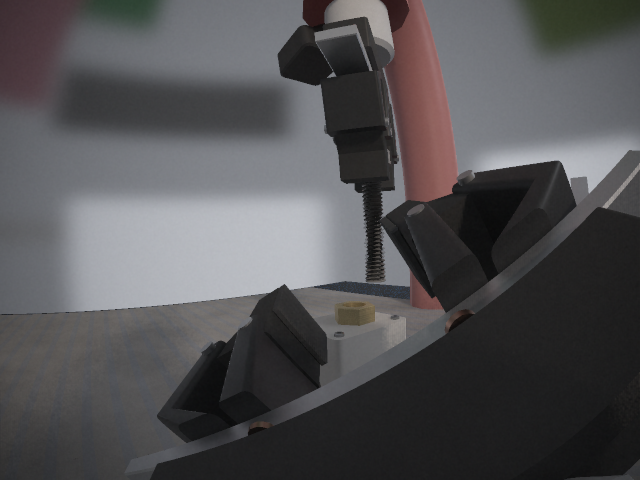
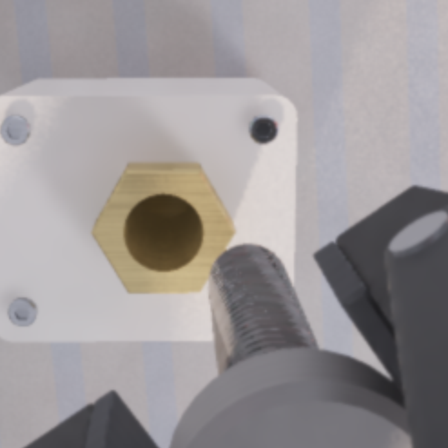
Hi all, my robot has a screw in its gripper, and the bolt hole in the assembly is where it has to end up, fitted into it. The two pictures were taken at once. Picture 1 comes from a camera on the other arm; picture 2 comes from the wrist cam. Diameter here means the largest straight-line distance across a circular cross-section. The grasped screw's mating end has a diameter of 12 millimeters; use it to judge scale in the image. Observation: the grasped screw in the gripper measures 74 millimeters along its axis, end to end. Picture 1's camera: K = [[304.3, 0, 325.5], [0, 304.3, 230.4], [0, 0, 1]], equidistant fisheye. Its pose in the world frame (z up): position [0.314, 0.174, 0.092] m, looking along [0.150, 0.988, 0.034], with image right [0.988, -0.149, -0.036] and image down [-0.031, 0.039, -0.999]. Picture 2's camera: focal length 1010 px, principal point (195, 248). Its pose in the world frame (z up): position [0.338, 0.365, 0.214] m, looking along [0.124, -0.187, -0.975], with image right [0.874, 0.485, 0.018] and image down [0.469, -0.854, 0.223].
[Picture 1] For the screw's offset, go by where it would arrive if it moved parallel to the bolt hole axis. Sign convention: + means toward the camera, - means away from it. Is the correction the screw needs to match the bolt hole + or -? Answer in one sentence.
The correction is +.
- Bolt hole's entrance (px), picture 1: (354, 304)
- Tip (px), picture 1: (375, 281)
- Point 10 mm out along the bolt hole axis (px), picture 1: (353, 286)
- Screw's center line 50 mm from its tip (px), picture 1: (372, 192)
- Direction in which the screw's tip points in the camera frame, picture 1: [0.04, 1.00, -0.03]
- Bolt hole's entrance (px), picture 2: (163, 233)
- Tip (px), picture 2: (247, 280)
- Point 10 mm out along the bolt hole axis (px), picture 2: (162, 247)
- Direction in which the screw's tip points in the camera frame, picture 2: [-0.02, -0.22, 0.97]
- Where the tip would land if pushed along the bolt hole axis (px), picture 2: (242, 261)
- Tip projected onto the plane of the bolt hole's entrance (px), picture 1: (376, 302)
